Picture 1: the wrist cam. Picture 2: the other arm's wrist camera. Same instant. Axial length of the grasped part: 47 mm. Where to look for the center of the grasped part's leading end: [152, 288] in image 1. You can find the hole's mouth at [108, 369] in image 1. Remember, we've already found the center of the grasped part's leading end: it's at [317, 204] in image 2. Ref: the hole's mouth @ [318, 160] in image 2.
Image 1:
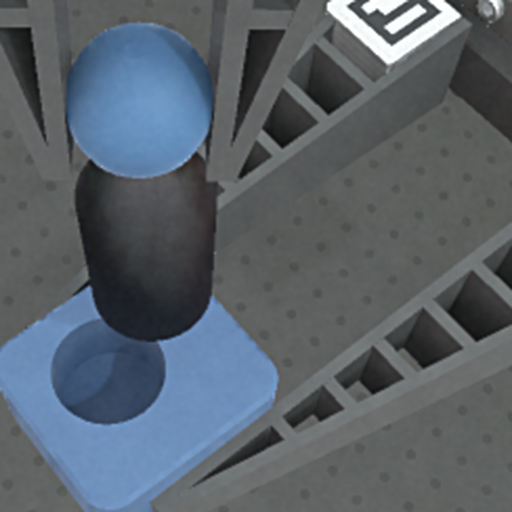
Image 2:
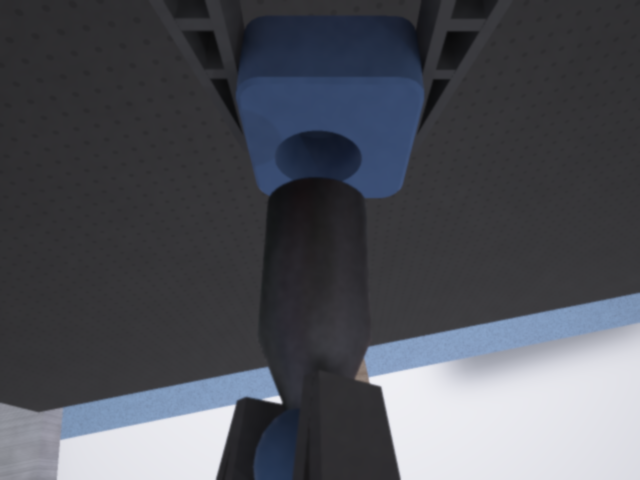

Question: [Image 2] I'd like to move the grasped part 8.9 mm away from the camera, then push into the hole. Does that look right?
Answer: Yes. It's already straight, so go ahead.
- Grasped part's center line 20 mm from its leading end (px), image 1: [146, 209]
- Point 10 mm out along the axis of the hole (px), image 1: [102, 342]
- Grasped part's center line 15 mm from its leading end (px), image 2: [315, 286]
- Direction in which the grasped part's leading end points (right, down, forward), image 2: [0.01, -0.89, 0.45]
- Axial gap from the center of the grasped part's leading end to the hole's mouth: 16.2 mm
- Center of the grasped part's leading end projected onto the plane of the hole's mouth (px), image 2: [318, 130]
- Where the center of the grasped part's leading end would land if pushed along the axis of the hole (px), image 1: [155, 338]

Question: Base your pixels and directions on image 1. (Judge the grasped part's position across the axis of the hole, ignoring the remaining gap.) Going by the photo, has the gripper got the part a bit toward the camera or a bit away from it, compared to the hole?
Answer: A bit away from the camera, 4.3 mm.
